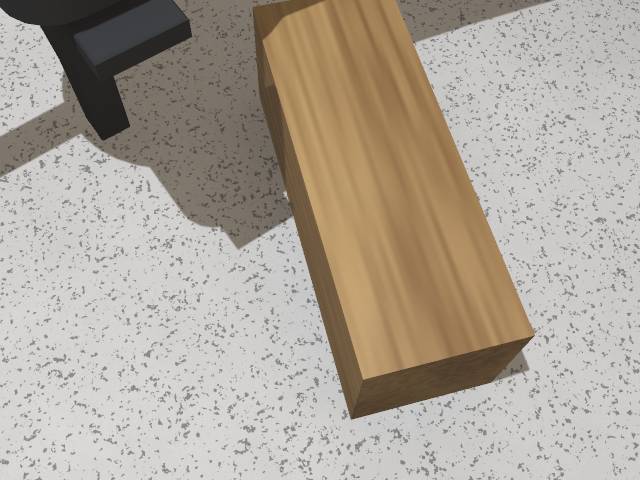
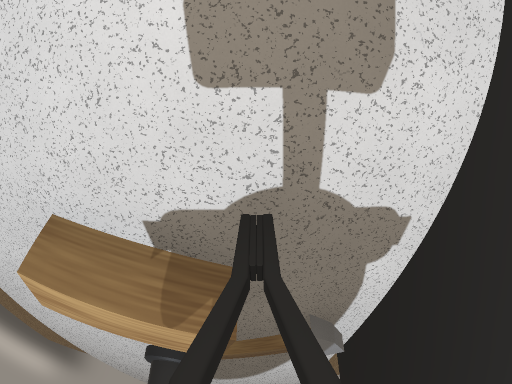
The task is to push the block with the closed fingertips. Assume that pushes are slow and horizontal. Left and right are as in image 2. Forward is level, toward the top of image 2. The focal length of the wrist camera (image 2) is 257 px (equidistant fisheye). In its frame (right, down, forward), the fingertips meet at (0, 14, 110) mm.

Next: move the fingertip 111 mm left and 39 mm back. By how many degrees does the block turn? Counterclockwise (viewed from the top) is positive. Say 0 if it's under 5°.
18

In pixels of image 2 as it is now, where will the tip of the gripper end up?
(83, 258)
